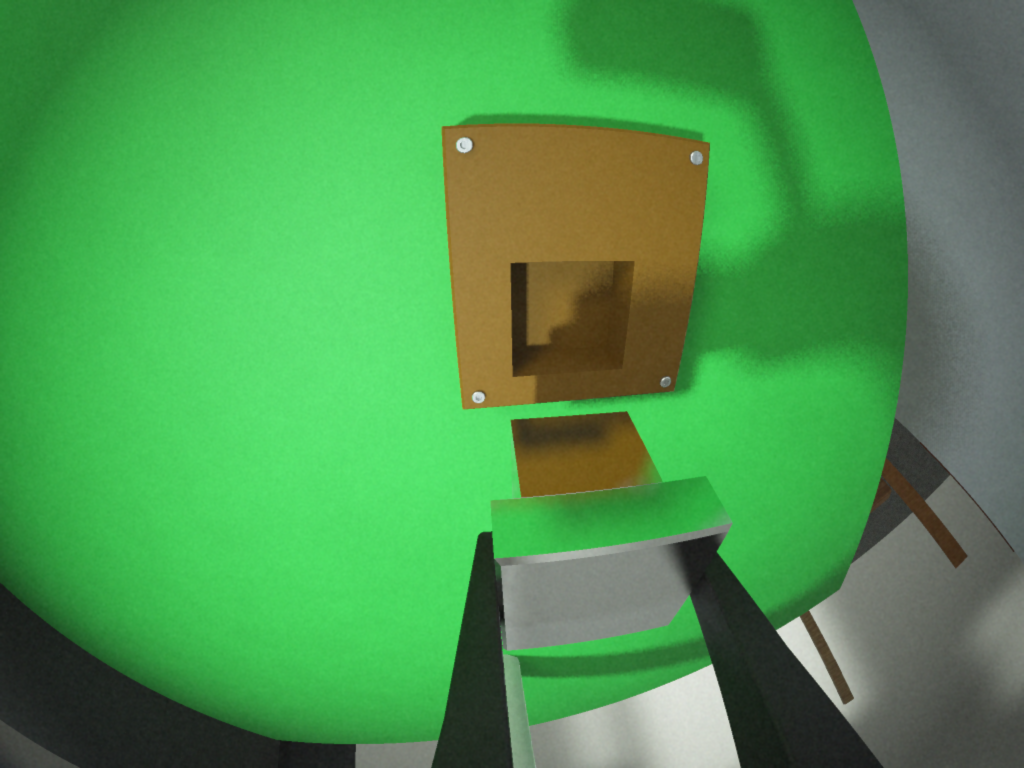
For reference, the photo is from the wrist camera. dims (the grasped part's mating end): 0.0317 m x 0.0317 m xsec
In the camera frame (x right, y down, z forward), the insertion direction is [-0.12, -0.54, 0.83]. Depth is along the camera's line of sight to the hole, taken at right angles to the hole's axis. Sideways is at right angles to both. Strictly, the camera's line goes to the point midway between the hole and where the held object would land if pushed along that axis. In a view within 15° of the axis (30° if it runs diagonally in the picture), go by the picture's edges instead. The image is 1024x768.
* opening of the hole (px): x=572, y=320
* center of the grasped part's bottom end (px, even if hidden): x=565, y=457
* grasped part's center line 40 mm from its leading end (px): x=598, y=577
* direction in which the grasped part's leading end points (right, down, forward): [-0.09, -0.55, 0.83]
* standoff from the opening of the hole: 23.2 mm
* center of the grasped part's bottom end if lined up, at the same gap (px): x=595, y=357
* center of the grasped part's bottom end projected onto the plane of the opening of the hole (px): x=550, y=410
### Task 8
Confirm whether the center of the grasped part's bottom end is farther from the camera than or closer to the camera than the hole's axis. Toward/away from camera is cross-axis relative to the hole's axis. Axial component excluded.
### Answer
farther
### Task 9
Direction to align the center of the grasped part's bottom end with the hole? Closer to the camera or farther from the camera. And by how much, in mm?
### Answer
closer, 27.2 mm
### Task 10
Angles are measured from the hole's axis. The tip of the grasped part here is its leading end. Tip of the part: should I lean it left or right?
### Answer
Left.
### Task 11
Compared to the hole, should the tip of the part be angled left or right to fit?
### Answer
Left.
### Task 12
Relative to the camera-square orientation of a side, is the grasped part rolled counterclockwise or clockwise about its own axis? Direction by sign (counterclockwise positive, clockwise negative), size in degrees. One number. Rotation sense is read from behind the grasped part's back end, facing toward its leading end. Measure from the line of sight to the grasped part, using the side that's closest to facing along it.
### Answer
-15
